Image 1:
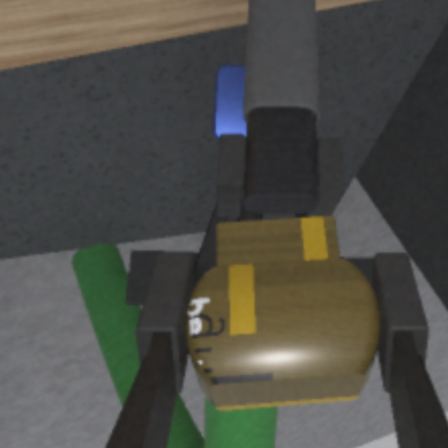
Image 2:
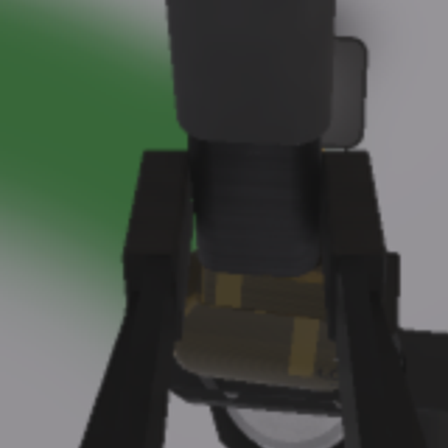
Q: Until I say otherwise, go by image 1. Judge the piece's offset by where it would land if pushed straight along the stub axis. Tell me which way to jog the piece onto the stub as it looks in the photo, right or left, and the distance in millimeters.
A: Right, 1.1 millimeters
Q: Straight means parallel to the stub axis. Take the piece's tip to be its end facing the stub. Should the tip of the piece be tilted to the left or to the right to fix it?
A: The tip should be tilted to the right.
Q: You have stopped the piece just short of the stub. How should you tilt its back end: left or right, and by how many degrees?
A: Left, 4°
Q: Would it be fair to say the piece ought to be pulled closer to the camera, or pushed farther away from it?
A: pushed
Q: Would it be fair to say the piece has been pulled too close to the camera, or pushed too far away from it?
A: pulled
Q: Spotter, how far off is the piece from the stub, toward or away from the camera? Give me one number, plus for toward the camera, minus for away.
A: +19.3 mm
